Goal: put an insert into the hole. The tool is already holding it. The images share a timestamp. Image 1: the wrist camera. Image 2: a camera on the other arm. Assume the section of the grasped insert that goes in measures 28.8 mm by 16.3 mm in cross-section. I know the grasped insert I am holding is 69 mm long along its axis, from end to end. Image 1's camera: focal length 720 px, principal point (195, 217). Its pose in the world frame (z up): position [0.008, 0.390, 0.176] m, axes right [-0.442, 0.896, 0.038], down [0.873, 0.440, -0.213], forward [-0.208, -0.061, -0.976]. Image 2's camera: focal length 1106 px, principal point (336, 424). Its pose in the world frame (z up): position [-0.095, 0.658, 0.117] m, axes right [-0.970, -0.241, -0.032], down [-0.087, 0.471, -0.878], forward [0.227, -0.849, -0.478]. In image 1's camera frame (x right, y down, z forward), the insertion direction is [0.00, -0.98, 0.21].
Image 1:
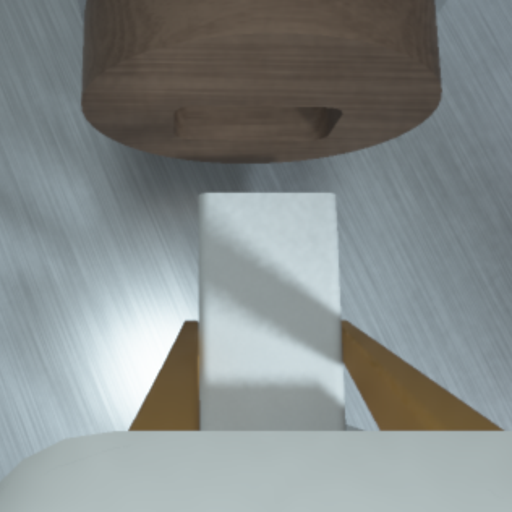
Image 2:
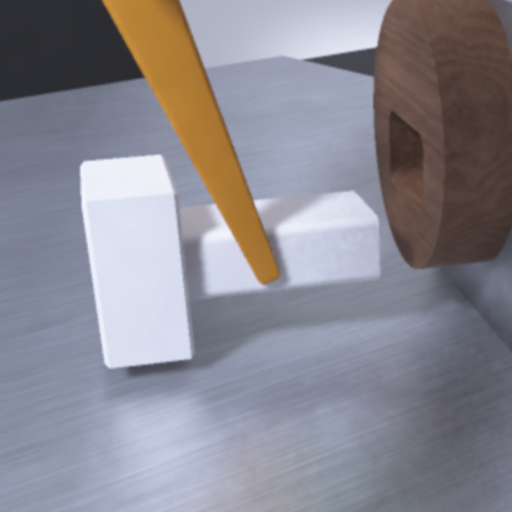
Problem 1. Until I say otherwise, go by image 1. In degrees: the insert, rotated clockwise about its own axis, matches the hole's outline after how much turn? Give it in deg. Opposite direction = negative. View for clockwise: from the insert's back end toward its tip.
2
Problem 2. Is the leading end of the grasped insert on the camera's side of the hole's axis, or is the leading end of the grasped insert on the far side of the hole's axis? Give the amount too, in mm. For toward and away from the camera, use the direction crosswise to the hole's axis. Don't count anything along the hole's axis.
17.4 mm to the far side
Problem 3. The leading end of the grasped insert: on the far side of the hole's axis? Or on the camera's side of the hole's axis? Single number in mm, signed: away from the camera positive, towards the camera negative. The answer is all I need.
17.4
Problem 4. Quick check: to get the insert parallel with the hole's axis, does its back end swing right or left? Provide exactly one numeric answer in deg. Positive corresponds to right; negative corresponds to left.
0
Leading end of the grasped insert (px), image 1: (264, 202)
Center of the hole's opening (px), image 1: (255, 124)
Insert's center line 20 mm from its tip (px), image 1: (266, 294)
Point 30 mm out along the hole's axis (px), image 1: (257, 275)
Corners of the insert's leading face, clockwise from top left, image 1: (198, 192), (338, 192), (324, 210), (198, 210)
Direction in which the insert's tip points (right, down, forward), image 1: [0.00, -0.98, 0.21]
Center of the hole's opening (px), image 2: (405, 160)
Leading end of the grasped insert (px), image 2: (365, 233)
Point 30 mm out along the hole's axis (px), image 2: (289, 170)
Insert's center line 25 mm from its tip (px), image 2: (269, 243)
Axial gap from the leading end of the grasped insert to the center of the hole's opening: 11.7 mm
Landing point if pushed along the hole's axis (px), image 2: (409, 229)
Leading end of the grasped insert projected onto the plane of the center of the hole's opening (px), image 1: (263, 150)
